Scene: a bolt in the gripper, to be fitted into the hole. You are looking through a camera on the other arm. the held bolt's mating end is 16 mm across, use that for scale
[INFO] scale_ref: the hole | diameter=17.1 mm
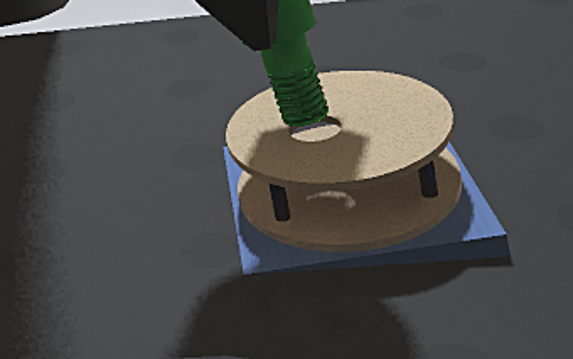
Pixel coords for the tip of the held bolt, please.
(306,116)
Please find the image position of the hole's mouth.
(314,127)
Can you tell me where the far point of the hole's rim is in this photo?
(312,115)
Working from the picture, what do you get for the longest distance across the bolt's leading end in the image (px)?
44
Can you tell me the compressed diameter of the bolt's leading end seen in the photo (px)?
17
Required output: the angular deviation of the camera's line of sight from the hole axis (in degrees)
61
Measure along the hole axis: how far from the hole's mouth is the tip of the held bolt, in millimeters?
4.0 mm
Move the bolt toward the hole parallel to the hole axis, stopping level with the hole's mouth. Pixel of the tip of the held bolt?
(308,127)
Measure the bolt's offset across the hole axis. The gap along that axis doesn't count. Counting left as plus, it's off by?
2.1 mm
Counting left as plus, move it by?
-2.1 mm
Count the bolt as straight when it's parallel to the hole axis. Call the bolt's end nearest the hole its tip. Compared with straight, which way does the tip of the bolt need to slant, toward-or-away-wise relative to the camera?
Away from the camera
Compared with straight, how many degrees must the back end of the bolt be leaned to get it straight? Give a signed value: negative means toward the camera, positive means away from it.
-6°
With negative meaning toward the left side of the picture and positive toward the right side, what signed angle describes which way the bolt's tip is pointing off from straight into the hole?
+7°
